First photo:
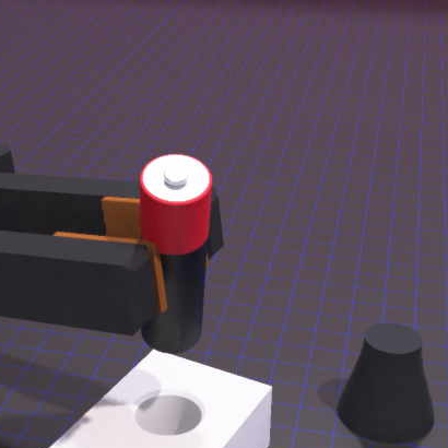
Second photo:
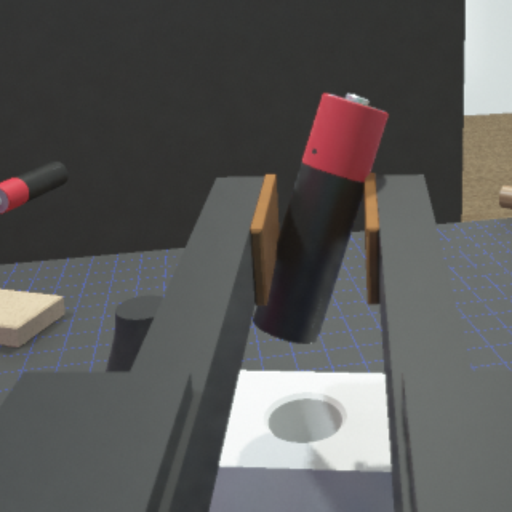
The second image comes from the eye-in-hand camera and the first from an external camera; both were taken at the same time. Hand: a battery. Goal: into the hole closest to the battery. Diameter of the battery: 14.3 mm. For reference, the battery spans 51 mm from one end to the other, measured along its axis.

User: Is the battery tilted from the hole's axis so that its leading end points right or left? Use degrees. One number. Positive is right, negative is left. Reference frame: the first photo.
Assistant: -1

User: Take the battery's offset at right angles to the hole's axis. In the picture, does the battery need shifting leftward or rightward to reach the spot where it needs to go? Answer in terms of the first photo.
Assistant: It needs shifting leftward.

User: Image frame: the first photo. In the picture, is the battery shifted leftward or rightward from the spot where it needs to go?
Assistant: It's shifted rightward.

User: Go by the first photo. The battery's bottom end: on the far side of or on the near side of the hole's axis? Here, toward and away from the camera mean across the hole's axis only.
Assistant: Far side

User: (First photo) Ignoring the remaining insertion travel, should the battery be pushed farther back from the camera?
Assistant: No.

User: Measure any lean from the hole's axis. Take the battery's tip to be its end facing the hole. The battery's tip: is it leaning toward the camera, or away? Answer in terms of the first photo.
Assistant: away

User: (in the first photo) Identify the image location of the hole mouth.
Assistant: (168, 411)

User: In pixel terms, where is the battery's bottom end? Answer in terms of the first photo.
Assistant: (171, 329)

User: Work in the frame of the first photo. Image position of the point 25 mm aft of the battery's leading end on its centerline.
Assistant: (173, 260)

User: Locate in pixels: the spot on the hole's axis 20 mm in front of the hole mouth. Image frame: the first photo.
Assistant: (167, 340)

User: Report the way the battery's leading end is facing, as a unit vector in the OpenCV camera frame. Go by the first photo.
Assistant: [-0.02, 0.70, 0.72]

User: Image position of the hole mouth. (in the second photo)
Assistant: (305, 416)

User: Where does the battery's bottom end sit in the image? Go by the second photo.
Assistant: (284, 330)

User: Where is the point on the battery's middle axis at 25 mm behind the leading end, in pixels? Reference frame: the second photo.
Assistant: (320, 217)

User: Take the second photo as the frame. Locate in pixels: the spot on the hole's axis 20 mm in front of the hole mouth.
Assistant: (302, 331)

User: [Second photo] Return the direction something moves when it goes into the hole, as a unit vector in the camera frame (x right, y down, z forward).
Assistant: [0.02, 0.98, 0.21]

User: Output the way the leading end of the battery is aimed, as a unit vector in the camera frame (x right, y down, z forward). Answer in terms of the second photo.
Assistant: [-0.30, 0.95, 0.02]

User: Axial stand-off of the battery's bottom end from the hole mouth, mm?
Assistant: 21 mm

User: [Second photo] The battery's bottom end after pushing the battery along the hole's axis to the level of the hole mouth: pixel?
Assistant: (288, 418)

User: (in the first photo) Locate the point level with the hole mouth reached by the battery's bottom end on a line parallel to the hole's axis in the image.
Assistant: (171, 402)

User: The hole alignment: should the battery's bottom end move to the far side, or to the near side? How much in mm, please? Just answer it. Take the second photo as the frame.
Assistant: 1 mm to the far side
